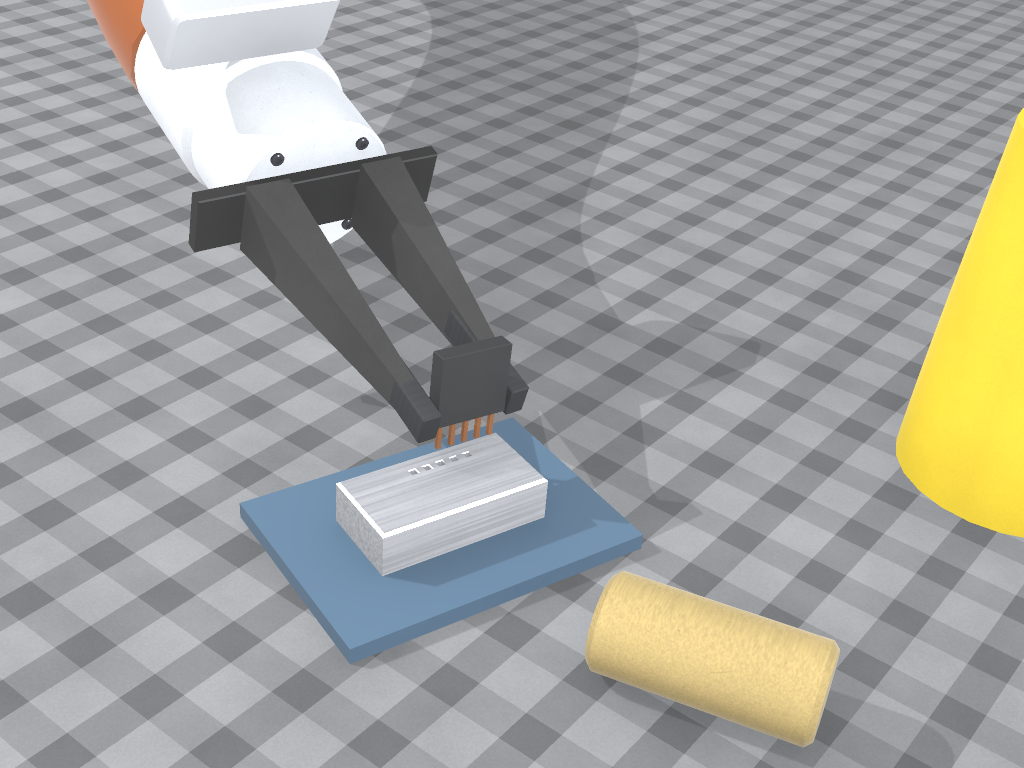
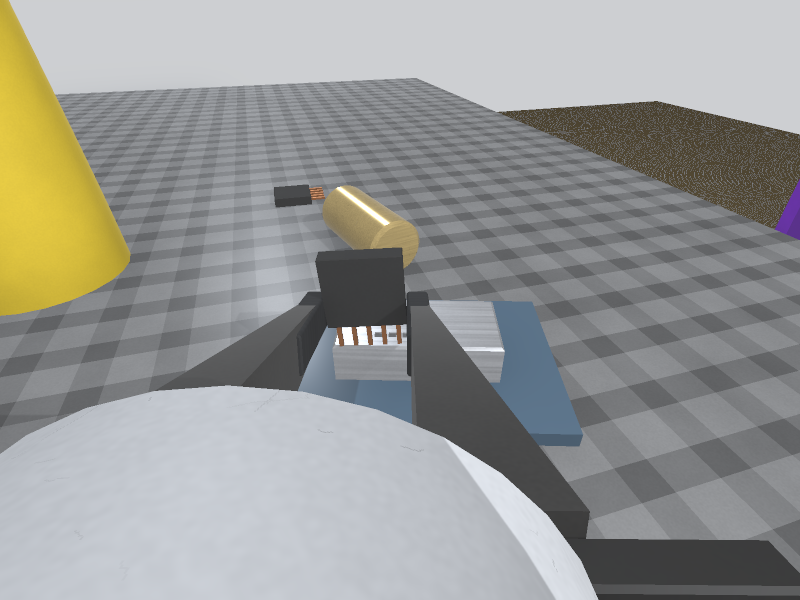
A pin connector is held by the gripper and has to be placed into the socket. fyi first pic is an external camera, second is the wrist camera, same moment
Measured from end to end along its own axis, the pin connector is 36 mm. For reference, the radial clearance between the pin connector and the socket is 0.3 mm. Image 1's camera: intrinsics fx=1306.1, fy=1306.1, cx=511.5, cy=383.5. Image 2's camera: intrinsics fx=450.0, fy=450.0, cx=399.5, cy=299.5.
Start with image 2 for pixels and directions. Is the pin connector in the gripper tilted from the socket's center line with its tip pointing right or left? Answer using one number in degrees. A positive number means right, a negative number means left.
3
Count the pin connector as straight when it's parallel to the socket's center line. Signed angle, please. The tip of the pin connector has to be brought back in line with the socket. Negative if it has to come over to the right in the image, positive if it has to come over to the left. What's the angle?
3°
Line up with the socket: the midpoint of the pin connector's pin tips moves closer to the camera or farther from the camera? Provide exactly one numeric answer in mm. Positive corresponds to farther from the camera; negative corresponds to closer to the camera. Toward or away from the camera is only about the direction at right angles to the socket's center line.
5.5
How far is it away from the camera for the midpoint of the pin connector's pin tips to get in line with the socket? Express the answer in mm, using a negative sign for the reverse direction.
5.5
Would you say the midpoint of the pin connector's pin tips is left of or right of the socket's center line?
Left
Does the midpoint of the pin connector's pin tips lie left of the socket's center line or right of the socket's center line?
Left
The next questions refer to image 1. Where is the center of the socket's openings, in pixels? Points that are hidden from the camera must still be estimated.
[441, 462]
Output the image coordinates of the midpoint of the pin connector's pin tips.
[463, 440]
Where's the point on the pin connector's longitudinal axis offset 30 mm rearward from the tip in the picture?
[471, 362]
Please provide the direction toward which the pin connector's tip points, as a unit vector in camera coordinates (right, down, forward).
[-0.11, 0.86, 0.50]
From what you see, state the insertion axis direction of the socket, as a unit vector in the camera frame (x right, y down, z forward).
[-0.06, 0.84, 0.53]
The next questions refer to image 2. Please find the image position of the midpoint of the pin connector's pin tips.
[370, 343]
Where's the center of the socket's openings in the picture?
[406, 334]
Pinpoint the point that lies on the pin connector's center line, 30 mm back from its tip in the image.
[361, 269]
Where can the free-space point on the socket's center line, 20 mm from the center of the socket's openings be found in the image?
[406, 288]
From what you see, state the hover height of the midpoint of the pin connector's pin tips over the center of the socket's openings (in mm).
0.8 mm
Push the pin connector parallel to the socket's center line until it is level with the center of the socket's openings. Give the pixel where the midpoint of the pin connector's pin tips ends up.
[370, 345]
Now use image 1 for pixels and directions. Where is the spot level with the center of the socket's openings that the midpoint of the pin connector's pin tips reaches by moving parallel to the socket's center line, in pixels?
[463, 442]
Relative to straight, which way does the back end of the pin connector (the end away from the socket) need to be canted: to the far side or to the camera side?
Camera side
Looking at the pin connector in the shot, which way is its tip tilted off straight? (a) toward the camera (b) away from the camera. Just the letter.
a
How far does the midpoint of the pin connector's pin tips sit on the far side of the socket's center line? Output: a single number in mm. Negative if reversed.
12.1
